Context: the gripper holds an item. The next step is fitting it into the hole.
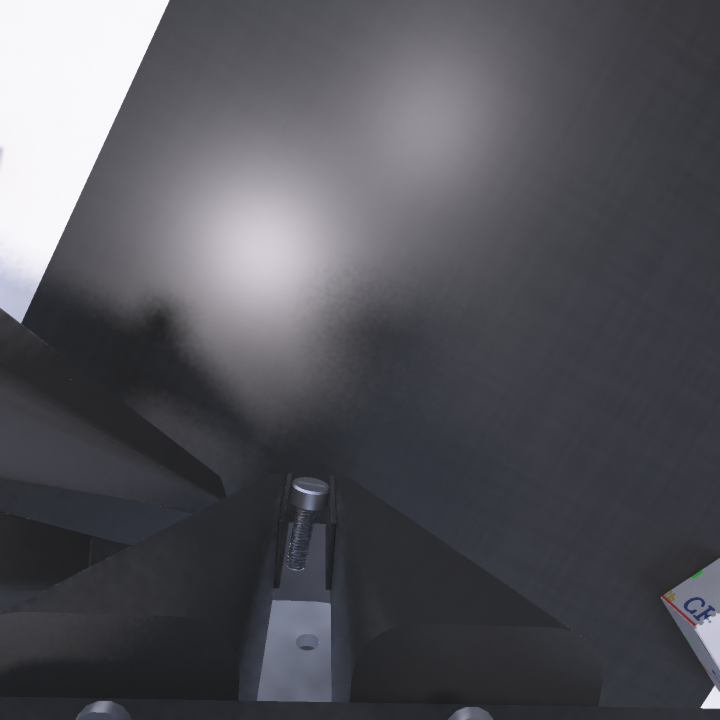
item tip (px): [295, 565]
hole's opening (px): [307, 641]
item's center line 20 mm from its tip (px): [310, 489]
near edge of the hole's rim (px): [307, 650]
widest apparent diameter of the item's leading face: 19 px
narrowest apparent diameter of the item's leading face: 11 px
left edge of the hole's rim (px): [295, 641]
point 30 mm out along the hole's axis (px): [316, 526]
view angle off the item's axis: 60°
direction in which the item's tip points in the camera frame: [-0.20, 0.97, 0.12]
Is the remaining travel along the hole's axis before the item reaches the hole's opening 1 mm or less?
no
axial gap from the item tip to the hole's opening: 17.5 mm
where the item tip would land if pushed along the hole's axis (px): [290, 630]
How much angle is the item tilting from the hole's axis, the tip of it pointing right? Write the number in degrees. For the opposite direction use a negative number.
-7
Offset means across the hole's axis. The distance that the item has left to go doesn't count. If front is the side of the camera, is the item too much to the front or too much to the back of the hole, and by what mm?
Too much to the back, 4.0 mm.
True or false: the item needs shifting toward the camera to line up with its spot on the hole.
True
